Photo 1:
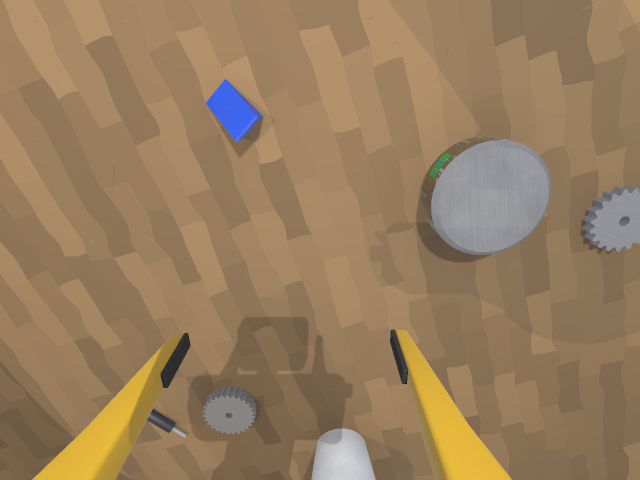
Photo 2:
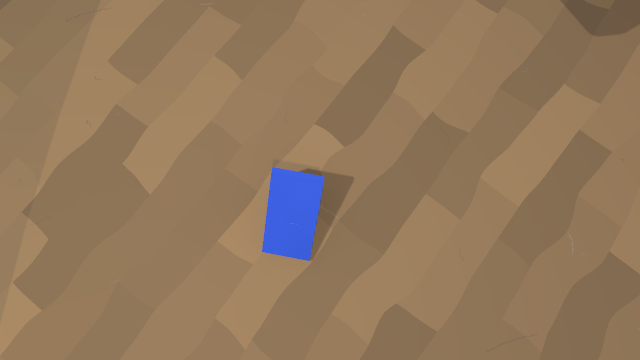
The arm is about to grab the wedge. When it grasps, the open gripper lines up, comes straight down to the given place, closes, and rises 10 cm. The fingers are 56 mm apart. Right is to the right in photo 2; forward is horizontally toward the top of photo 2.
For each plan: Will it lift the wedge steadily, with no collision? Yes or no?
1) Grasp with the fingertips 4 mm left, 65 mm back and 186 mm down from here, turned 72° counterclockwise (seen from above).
Yes
